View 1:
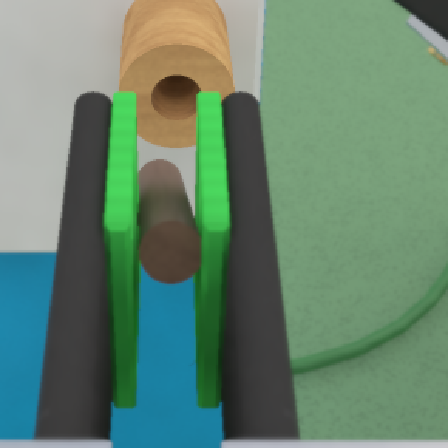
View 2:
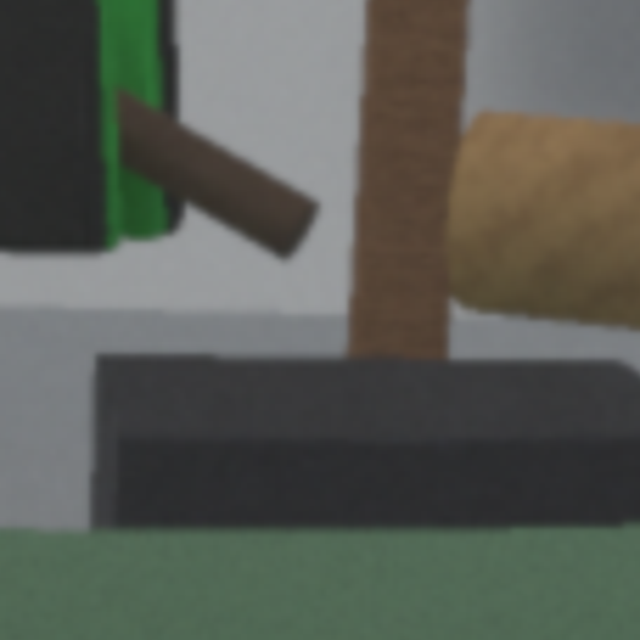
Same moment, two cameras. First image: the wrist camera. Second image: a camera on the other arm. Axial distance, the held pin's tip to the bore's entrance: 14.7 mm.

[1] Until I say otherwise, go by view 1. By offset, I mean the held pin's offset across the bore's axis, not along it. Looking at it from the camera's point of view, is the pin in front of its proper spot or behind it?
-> behind
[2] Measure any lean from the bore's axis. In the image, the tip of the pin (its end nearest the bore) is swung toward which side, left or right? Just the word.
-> left
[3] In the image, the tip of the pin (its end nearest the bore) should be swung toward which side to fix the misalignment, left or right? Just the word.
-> right
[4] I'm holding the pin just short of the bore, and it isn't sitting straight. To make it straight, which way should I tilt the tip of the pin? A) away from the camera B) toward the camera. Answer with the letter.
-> B
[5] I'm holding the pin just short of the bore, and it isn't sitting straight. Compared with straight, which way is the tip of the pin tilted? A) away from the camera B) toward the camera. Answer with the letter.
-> A
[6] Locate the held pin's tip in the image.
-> (159, 181)
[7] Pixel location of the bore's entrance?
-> (176, 97)
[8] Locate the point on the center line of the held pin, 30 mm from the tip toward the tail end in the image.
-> (168, 236)
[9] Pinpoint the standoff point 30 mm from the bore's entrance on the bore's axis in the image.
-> (181, 234)
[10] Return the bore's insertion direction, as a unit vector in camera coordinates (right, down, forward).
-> [-0.01, -0.58, 0.82]
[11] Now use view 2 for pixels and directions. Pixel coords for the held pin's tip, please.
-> (300, 230)
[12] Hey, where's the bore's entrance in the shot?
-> (477, 210)
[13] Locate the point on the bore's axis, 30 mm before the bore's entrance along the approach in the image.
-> (114, 173)
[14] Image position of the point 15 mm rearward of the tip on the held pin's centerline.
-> (143, 139)
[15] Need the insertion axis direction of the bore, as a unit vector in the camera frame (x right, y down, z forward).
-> [0.95, 0.07, -0.31]
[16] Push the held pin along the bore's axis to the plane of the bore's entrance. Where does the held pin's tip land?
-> (482, 250)
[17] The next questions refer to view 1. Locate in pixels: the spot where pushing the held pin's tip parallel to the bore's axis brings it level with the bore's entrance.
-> (159, 120)
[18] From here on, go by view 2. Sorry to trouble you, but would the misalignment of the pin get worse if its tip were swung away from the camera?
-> Yes
